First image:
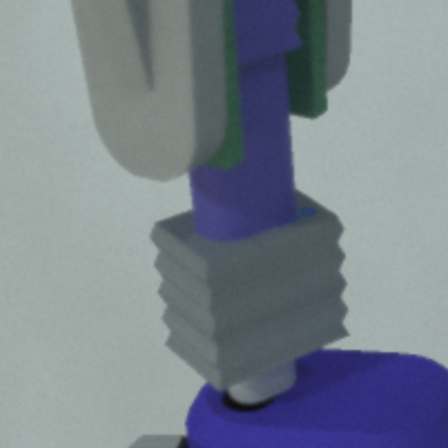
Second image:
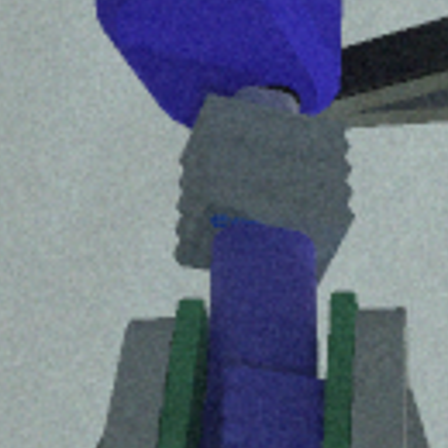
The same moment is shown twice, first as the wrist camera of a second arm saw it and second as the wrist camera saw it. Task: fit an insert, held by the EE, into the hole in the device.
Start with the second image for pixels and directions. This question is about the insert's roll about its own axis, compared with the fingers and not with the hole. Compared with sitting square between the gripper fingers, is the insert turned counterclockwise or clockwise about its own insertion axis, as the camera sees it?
Clockwise

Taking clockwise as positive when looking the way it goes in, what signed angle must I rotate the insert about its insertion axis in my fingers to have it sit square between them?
-24°

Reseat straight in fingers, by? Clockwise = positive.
-24°

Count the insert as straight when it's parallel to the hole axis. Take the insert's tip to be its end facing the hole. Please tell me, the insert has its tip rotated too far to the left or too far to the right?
Too far to the left.

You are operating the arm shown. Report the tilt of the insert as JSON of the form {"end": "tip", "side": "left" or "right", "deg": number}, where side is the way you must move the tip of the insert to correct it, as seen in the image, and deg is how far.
{"end": "tip", "side": "right", "deg": 3}

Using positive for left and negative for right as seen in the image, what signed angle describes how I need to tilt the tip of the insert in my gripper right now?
-3°

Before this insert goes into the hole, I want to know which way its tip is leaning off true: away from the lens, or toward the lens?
Away from the lens

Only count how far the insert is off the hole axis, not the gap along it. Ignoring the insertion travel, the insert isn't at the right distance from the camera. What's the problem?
It's too close to the camera.

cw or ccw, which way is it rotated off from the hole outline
cw
